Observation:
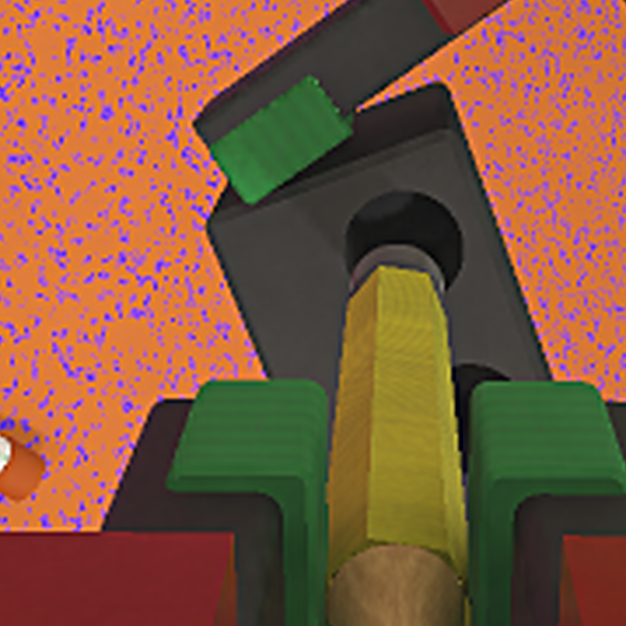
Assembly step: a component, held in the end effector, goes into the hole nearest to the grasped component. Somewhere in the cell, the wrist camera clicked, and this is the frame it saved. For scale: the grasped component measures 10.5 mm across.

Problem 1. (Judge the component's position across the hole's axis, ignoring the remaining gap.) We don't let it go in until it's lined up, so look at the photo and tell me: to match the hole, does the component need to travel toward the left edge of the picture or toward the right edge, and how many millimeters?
Toward the right edge, 0.7 mm

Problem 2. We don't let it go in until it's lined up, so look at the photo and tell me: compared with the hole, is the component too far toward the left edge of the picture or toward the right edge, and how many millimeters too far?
Toward the left edge, 0.7 mm
